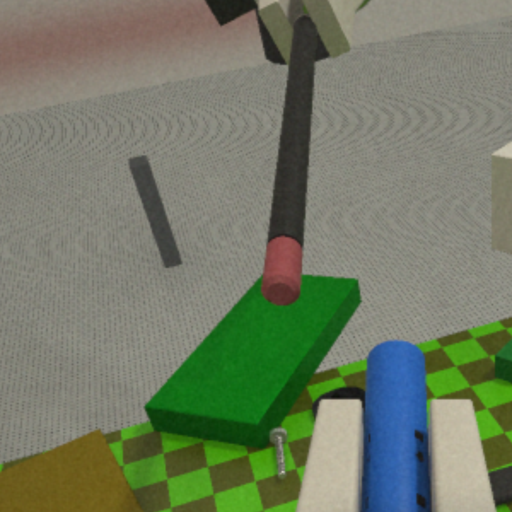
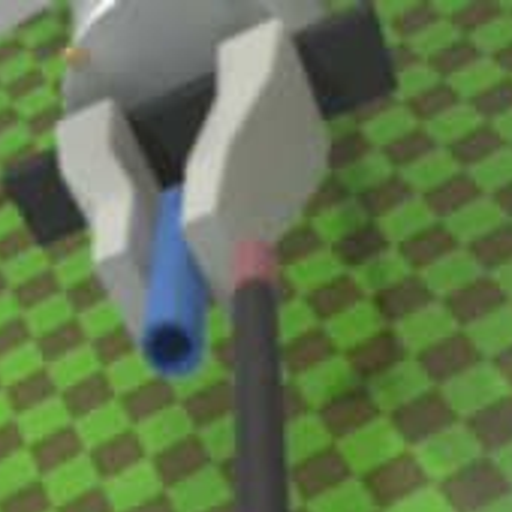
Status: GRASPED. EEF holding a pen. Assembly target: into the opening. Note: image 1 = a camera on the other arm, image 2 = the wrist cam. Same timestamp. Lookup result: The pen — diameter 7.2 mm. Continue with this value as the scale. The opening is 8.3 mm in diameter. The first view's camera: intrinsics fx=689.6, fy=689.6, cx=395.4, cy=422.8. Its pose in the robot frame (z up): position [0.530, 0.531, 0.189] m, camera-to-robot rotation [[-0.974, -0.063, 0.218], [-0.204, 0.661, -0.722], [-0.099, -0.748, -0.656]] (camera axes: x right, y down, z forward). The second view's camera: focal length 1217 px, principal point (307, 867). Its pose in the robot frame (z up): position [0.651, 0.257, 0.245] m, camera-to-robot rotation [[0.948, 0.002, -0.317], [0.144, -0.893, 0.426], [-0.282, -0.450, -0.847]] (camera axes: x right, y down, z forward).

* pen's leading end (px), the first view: (280, 294)
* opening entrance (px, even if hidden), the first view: (395, 362)
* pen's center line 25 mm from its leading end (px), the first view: (287, 217)
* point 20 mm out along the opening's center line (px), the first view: (395, 297)
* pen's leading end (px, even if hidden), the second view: (252, 256)
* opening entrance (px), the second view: (172, 348)
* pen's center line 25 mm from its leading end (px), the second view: (256, 338)
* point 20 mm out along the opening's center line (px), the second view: (165, 417)
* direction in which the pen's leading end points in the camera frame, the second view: [-0.05, -0.79, 0.61]
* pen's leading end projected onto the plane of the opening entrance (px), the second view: (253, 239)
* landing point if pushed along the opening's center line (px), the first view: (277, 312)
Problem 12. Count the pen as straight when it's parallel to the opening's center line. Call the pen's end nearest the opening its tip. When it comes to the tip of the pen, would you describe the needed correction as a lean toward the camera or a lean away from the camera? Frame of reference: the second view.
Toward
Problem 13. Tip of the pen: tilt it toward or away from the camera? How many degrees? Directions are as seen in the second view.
Toward, 2°
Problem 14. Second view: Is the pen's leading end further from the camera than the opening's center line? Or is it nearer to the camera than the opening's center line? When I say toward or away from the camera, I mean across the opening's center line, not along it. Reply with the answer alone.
nearer
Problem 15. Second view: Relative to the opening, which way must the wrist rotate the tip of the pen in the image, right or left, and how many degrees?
Right, 2 degrees
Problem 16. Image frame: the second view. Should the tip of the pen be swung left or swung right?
It should be swung right.
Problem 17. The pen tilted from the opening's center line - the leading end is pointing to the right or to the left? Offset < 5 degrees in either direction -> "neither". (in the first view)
neither
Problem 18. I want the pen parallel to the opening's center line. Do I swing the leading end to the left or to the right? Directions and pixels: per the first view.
left
